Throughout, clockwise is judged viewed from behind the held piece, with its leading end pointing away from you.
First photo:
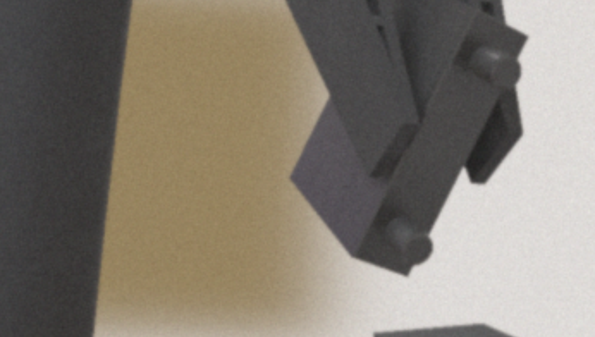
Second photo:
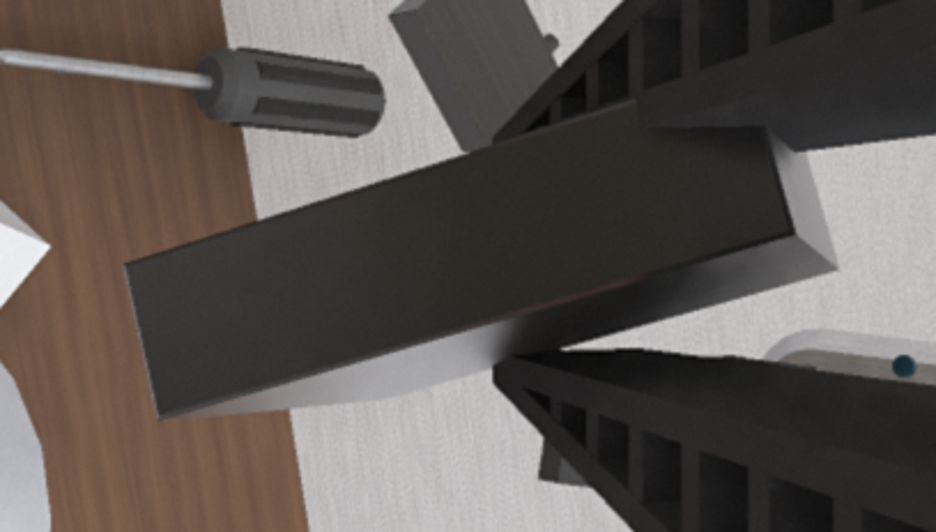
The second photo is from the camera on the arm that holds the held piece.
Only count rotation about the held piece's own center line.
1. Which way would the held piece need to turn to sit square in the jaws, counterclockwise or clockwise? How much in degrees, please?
16° clockwise
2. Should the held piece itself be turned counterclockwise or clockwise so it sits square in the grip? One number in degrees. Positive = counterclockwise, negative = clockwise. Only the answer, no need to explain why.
-16
